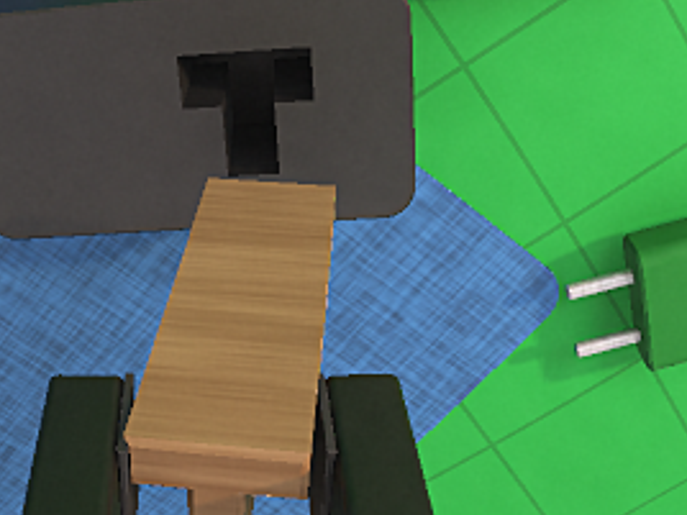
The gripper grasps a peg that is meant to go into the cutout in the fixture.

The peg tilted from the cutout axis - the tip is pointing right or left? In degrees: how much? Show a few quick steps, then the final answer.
Tip at [270, 235]
50 mm back along its center line: [239, 394]
If it were straight, that would be at [268, 381]
The difference has a component of 28.3 px left
At about 6.61 px/mm, that's 28.3 / 6.61 = 4.3 mm
Its rear end leans asin(4.3 / 50) = 5° that way, so its tip points right
=> right, 5°
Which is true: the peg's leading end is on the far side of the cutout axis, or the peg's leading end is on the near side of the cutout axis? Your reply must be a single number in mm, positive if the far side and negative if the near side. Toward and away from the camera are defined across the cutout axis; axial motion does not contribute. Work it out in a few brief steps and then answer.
Tip at [270, 235], cutout at [248, 114]
Gap along the axis ≈ 23.4 mm
Pushed straight in, it lands at [271, 187]
Its miss has a component of 72.0 px to the far side
Scale that way ≈ 4.45 px/mm
Offset = 72.0 / 4.45 = 16.2 mm
=> 16.2
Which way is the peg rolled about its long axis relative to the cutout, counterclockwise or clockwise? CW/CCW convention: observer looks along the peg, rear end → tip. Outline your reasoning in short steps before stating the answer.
Across its tip, its midline runs from [214, 231] to [327, 239]
Matched to the cutout, that would run from [214, 236] to [327, 234]
So it's rolled about 6° clockwise
=> clockwise
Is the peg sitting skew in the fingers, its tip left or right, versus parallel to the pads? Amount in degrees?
right, 8°
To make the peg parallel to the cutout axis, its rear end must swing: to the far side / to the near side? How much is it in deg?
near side, 3°
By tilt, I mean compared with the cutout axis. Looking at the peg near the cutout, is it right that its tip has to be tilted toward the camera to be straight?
No
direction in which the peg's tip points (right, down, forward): [0.15, -0.48, 0.87]
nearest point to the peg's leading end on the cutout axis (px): [246, 156]
